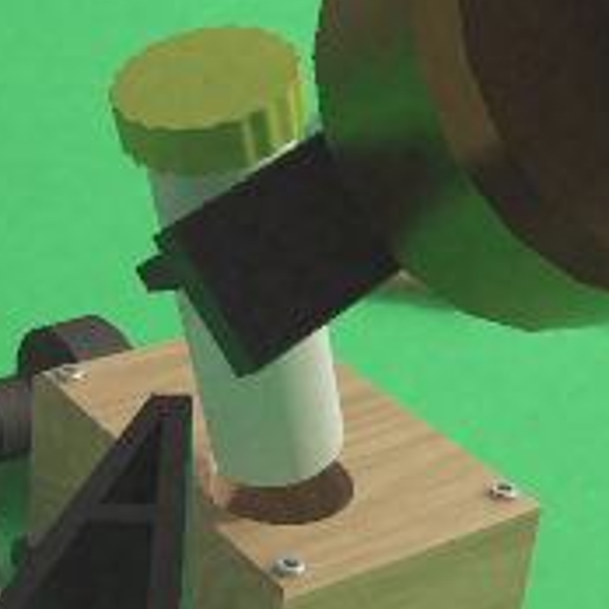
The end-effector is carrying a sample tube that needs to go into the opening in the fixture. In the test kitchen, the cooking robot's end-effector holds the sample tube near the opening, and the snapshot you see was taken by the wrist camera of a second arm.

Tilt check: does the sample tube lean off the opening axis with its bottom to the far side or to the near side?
Far side
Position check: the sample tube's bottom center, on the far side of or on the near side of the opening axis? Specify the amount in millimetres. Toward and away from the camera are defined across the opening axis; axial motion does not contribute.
0.9 mm to the near side
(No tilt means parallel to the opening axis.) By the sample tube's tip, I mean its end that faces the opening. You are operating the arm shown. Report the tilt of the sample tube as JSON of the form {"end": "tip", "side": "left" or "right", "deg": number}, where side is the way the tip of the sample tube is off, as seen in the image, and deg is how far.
{"end": "tip", "side": "right", "deg": 13}
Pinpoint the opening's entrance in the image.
[277, 481]
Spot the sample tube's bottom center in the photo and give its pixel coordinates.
[278, 443]
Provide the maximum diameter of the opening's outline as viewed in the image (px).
134
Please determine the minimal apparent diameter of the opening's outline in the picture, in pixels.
72
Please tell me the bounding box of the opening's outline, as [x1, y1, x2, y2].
[210, 445, 343, 519]
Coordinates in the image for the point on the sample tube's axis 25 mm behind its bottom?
[258, 343]
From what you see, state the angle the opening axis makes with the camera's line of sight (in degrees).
58
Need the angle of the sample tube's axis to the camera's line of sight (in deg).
47
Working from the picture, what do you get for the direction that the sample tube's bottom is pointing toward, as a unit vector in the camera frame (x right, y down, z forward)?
[0.16, 0.77, 0.61]
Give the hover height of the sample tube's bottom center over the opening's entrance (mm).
8.9
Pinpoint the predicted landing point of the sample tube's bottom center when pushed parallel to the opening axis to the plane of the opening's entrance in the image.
[273, 483]
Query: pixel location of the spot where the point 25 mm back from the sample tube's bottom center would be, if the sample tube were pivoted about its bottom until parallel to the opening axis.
[291, 327]
